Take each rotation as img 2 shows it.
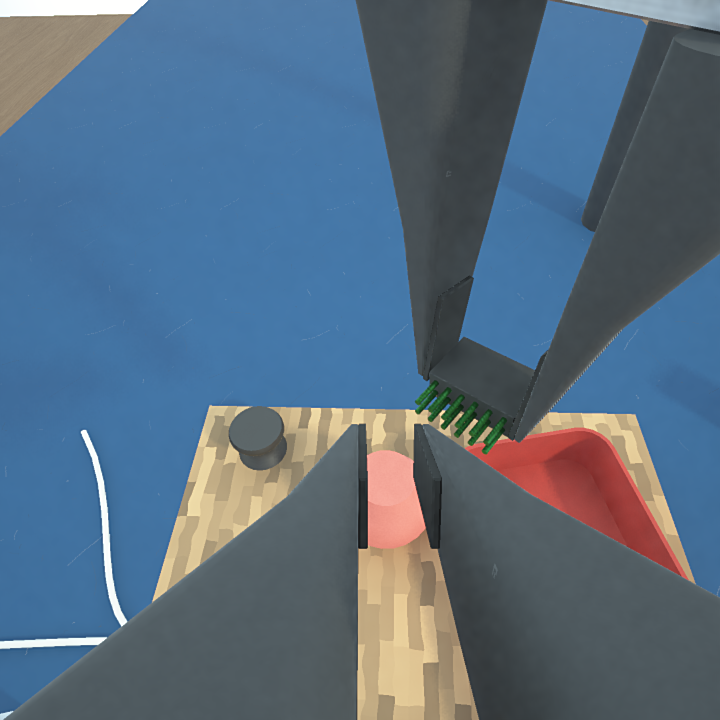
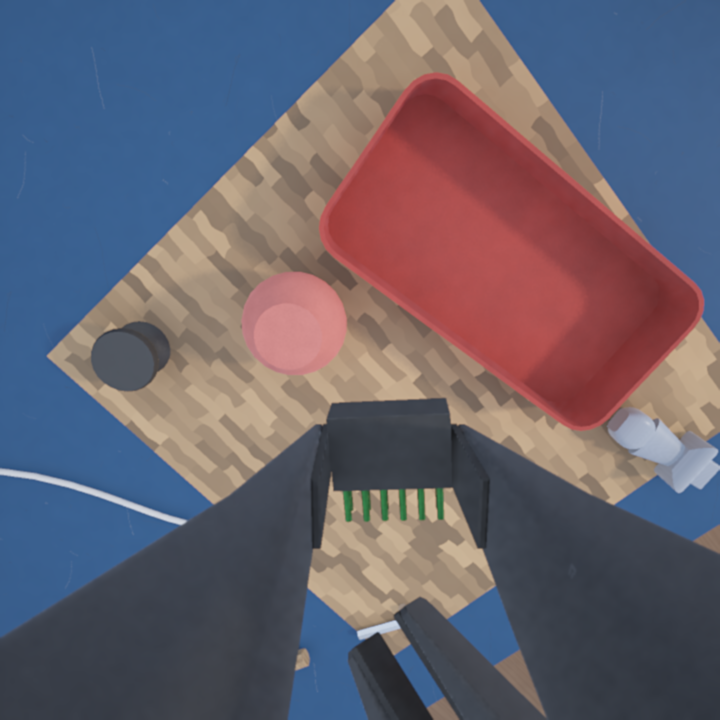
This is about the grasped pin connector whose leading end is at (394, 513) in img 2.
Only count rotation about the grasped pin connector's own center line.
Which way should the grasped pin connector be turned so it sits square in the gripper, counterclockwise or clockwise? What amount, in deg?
Counterclockwise, 3.8°

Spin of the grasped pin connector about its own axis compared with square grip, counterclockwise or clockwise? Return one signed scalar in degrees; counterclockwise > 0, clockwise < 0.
-3.8
